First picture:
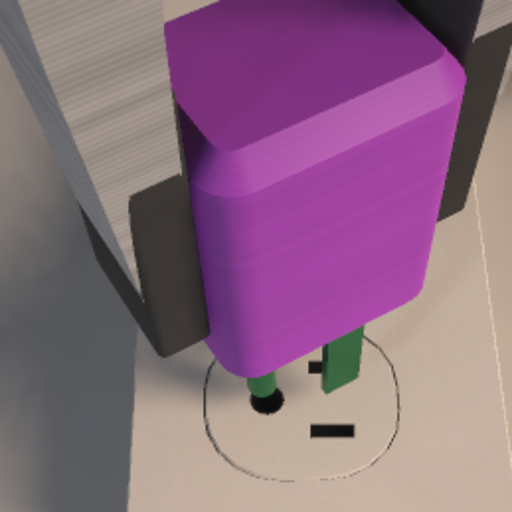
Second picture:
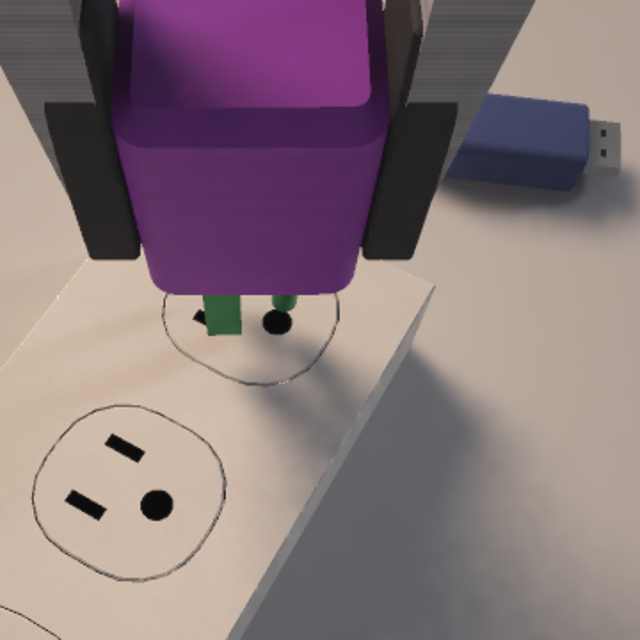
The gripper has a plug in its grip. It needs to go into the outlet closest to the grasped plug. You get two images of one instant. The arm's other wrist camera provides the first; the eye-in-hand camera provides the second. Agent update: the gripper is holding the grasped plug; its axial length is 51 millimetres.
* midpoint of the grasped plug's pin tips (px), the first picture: x=292, y=371
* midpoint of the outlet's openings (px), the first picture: x=301, y=399
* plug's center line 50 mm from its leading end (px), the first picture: x=286, y=51
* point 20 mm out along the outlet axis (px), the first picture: x=303, y=320
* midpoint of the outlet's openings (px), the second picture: x=251, y=309
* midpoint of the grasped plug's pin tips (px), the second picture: x=252, y=302
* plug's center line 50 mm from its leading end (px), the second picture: x=250, y=39
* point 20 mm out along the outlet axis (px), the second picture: x=250, y=234
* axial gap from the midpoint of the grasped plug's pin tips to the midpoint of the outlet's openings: 5.3 mm
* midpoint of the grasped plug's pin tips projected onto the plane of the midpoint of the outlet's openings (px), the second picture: x=252, y=319
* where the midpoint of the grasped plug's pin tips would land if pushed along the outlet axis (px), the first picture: x=292, y=389
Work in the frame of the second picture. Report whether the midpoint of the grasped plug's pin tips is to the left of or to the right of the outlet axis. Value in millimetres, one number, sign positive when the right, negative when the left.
0.3
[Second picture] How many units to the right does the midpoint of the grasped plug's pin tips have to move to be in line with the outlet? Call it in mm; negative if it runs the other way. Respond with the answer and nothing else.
-0.3
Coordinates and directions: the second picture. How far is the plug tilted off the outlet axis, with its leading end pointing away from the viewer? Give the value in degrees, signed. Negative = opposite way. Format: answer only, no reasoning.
3
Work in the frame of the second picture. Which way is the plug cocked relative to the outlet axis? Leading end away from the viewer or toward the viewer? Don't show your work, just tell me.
away
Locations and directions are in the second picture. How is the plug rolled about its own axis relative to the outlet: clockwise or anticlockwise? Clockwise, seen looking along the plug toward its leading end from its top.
anticlockwise
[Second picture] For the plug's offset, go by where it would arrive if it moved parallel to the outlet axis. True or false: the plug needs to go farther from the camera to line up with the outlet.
True
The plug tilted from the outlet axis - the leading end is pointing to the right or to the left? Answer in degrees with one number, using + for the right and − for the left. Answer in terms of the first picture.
1
